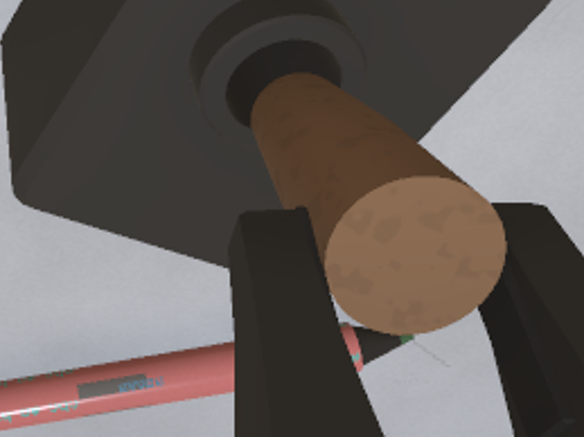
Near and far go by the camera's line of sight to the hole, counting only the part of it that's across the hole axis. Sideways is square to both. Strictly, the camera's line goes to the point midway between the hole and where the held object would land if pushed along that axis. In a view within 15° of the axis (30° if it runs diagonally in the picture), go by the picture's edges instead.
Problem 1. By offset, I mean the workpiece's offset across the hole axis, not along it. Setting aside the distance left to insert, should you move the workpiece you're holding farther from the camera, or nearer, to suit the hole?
Nearer
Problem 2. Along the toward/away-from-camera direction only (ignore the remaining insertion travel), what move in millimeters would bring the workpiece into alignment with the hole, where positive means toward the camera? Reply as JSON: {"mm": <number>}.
{"mm": 1}
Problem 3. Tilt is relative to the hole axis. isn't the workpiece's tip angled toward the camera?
no
